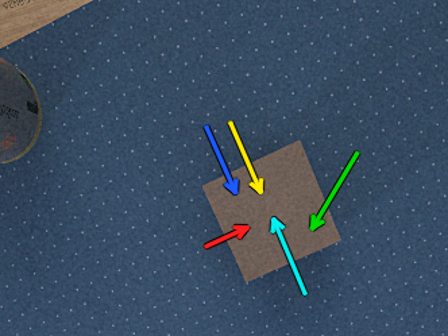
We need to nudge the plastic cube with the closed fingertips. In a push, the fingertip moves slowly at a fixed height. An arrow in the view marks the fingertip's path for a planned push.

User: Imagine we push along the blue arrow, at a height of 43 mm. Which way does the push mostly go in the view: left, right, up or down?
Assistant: down

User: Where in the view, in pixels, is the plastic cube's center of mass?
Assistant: (272, 214)

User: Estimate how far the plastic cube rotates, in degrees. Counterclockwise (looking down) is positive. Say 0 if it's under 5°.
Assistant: 25
